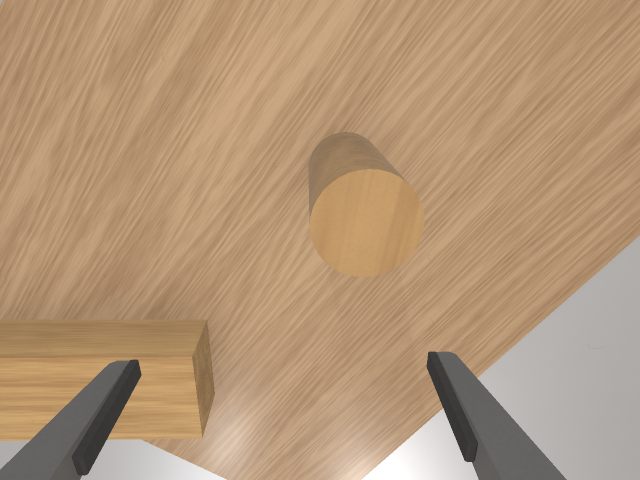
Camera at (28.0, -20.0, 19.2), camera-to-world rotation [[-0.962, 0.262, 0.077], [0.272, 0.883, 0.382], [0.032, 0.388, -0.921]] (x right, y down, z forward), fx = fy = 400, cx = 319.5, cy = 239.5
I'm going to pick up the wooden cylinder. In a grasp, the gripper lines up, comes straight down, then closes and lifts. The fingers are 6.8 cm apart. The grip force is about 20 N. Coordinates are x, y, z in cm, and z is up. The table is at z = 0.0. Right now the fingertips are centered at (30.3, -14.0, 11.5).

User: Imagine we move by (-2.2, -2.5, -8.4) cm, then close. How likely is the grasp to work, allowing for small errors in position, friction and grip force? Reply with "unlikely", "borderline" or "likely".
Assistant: borderline

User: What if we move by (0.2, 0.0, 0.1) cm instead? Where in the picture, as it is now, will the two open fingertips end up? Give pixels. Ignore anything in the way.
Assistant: (129, 372) and (419, 364)

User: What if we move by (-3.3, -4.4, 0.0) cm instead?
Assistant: (200, 144) and (557, 139)

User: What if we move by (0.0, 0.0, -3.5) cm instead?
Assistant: (182, 291) and (396, 286)

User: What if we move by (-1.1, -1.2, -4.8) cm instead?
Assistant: (210, 233) and (413, 229)
